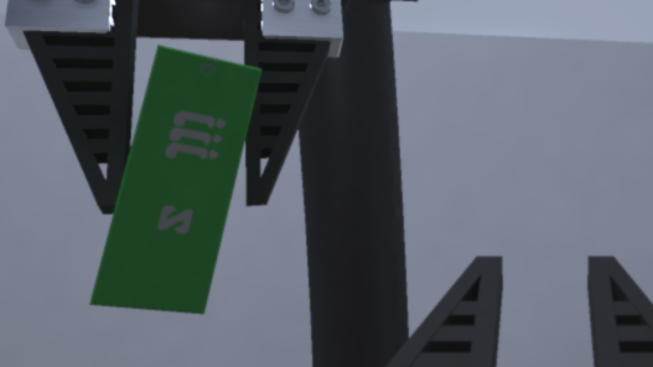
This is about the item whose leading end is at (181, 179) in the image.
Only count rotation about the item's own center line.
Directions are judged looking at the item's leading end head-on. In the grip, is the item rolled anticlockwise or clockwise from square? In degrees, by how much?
13° clockwise
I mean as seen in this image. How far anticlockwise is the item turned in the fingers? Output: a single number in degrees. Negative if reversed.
-13
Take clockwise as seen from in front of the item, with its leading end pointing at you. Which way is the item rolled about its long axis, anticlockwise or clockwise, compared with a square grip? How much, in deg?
13° clockwise
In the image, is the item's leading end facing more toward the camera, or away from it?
Toward
